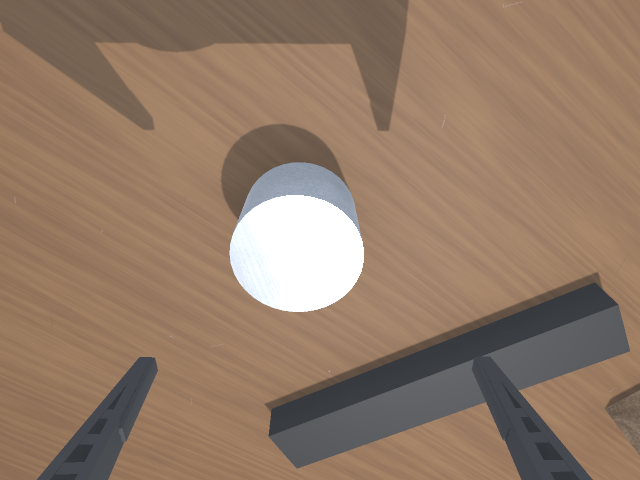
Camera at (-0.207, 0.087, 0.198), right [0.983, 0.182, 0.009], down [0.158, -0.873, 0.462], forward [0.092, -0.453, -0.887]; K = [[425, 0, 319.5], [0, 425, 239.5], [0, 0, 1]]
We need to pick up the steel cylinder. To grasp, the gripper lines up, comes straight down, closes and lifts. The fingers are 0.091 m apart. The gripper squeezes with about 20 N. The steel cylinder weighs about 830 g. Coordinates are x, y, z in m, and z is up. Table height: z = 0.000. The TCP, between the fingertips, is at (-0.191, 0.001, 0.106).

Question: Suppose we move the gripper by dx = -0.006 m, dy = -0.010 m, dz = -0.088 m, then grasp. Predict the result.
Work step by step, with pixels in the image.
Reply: Open fingertips: (204, 245) and (394, 246)
Their height above the table: 0.018 m
Way in: clear.
The fingers overlap it by 0.025 m from their tips.
Width at the pads: 0.055 m
Once gripped, the pads press on it about 10° from head-on.
Weight: about 830 g
Center of mass: (298, 234), 0.008 m horizontally from the middle of where it's gripped
The pads can hold that.
Answer: It's held firmly, and lifts cleanly.

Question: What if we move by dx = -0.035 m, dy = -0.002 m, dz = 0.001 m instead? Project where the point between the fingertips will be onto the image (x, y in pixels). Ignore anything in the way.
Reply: (191, 355)

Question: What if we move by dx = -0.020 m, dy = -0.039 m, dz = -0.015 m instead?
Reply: (241, 408)

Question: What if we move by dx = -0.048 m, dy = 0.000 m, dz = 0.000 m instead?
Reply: (146, 340)

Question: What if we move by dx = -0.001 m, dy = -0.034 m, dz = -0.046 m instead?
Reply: (299, 344)
